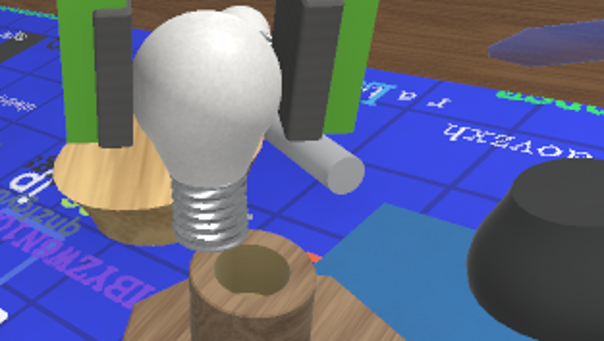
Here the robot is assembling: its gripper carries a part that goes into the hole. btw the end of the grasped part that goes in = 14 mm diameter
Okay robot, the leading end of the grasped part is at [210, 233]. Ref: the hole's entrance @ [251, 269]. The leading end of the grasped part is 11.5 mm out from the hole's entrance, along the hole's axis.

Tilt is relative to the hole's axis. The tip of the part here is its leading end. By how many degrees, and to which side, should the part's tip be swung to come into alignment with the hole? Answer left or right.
2 degrees, left
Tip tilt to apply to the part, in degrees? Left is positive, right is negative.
+2°
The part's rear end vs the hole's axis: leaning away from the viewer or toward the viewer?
away
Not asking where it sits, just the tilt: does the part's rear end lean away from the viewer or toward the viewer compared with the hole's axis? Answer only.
away
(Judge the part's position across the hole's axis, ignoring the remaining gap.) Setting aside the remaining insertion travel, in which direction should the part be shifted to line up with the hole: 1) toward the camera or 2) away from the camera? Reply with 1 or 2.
2
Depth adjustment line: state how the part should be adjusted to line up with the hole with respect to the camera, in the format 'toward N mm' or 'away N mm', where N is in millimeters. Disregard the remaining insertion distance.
away 2.5 mm
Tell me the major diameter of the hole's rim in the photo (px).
77
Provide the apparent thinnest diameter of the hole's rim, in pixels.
53
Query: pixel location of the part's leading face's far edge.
[211, 214]
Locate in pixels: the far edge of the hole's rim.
[251, 244]
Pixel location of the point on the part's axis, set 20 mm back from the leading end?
[206, 138]
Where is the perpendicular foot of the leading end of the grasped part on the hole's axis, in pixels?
[253, 226]
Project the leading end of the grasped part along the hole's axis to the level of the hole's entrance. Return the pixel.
[210, 277]
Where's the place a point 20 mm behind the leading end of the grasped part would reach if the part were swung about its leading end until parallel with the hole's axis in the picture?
[210, 148]
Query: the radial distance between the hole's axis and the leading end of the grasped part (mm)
8.2
